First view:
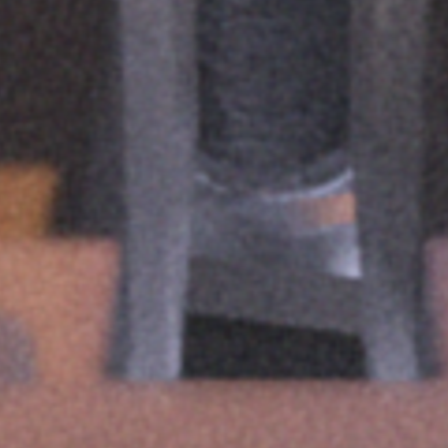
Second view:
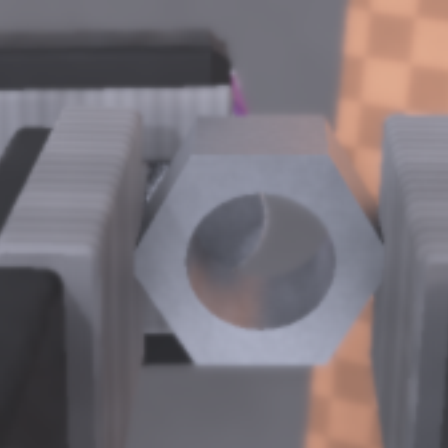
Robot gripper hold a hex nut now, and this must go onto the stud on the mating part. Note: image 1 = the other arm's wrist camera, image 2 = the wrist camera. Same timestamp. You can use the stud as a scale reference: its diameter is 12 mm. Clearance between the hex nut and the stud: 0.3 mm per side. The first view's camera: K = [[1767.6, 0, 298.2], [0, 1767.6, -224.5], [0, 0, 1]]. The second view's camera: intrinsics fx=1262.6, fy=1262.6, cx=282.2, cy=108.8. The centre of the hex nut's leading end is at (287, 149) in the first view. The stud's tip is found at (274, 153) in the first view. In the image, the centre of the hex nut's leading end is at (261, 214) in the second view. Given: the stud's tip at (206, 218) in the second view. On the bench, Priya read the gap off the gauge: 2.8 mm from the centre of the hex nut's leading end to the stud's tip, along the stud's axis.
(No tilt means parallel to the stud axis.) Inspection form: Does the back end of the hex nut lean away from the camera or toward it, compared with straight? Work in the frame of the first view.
The back end leans 4° toward the camera.

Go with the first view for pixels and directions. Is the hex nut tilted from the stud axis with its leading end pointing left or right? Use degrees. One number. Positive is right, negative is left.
10

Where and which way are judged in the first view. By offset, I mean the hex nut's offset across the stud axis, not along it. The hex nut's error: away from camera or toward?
Away from the camera.

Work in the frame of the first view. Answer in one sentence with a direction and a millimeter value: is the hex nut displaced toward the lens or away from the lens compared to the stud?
It is displaced 5.0 mm away from the lens.

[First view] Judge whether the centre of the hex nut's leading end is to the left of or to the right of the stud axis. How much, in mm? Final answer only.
0.9 mm right

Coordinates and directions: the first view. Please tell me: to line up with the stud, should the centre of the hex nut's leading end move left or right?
left
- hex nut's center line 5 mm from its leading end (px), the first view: (274, 213)
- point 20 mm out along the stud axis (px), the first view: (274, 403)
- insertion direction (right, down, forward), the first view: [0.01, -0.94, -0.35]
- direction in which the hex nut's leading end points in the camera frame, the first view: [0.18, -0.95, -0.27]
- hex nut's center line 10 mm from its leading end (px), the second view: (260, 262)
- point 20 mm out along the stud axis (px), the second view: (211, 277)
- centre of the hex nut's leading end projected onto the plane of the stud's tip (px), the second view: (260, 207)
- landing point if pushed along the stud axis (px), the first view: (287, 113)

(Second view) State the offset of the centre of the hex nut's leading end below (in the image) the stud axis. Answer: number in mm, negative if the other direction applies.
-0.9

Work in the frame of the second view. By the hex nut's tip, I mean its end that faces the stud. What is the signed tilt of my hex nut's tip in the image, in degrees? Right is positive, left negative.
4°

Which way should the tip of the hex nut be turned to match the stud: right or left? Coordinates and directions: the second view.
Left

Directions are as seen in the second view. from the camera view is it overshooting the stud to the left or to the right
to the right

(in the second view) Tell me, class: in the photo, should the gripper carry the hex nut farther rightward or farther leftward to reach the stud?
It should carry it farther leftward.
